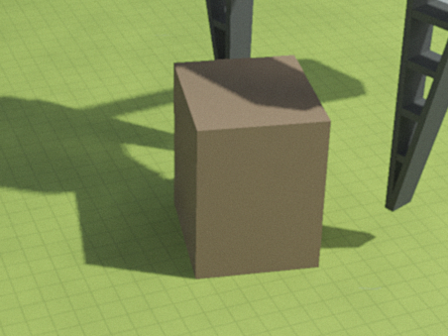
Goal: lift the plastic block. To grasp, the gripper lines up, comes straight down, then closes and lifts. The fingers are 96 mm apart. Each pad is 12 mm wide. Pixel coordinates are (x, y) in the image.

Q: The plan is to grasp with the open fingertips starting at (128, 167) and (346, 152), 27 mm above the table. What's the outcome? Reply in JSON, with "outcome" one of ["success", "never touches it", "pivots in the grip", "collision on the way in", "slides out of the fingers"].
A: {"outcome": "success"}
